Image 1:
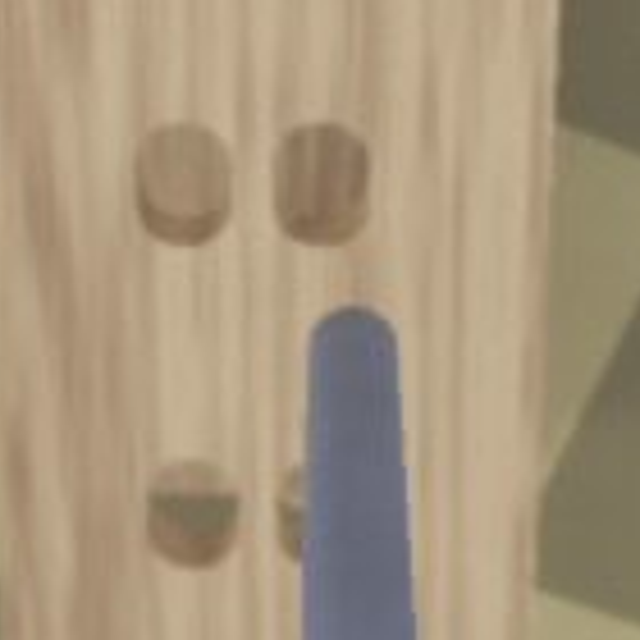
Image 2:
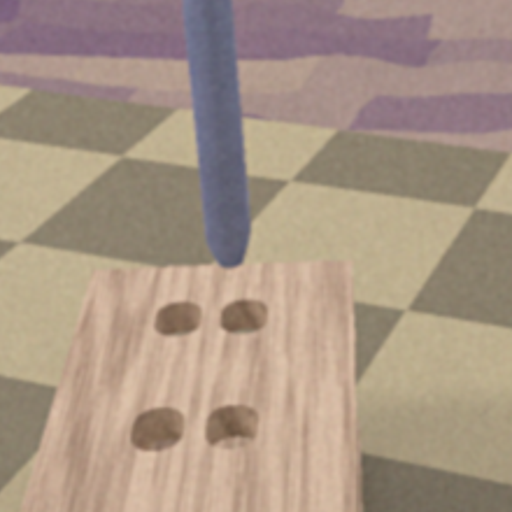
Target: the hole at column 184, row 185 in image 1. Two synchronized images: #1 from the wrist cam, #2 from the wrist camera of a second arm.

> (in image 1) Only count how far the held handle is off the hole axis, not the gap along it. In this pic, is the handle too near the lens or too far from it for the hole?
Too near

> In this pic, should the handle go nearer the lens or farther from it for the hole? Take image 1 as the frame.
Farther

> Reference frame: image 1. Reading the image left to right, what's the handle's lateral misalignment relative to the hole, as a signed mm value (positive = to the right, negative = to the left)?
+13.2 mm

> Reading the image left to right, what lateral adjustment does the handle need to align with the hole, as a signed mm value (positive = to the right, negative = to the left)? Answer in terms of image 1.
-13.2 mm

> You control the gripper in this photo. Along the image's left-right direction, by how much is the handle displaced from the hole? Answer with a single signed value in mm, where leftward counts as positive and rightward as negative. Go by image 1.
-13.2 mm
